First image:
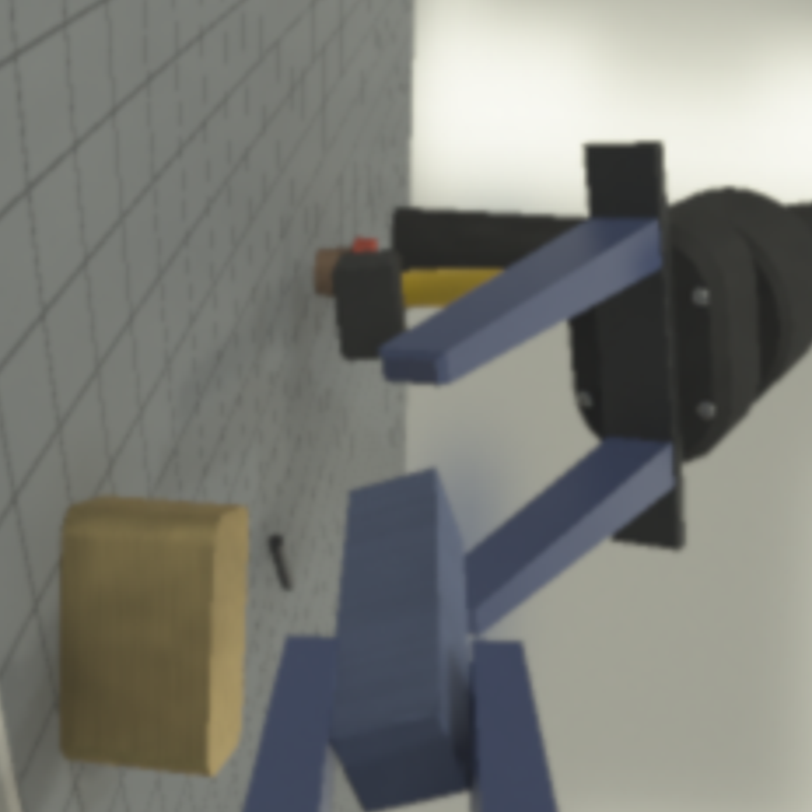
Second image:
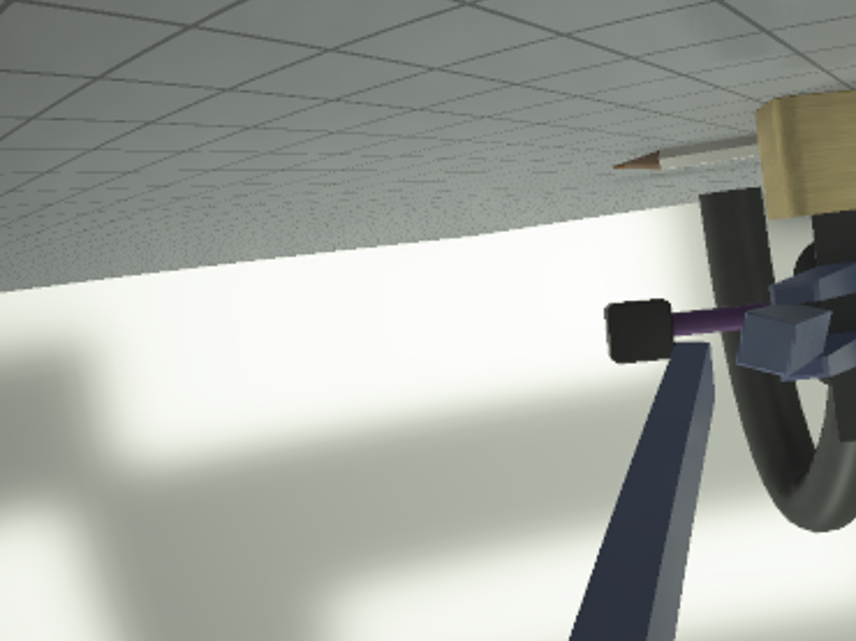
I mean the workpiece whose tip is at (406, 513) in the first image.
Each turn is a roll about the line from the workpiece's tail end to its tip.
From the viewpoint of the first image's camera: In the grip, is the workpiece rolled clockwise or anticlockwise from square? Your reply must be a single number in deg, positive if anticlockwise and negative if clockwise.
19
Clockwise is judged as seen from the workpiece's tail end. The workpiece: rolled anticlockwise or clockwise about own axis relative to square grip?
anticlockwise
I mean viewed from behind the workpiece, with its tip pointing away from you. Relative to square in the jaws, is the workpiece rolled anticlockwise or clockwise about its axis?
anticlockwise
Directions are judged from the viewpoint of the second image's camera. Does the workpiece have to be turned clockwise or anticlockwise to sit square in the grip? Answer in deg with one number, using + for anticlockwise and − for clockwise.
19
